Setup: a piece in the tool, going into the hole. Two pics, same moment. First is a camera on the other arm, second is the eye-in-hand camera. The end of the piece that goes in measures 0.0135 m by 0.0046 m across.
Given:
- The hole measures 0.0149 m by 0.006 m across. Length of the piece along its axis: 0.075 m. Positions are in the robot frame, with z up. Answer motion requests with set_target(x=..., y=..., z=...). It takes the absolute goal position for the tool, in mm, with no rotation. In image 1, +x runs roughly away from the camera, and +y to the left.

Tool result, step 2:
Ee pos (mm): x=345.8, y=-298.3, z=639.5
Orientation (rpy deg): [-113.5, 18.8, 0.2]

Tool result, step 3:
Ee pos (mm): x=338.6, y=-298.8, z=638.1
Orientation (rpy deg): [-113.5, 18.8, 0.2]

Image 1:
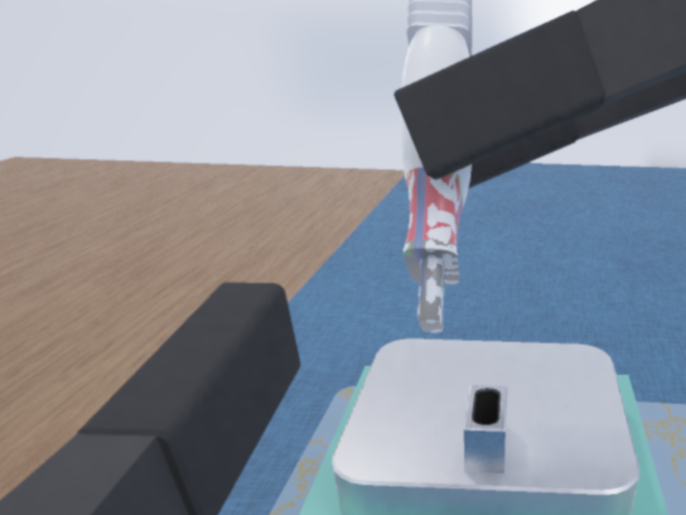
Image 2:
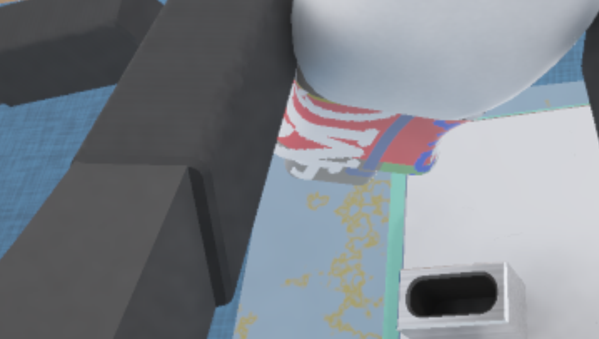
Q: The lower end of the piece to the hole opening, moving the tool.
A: set_target(x=349.1, y=-310.3, z=610.0)
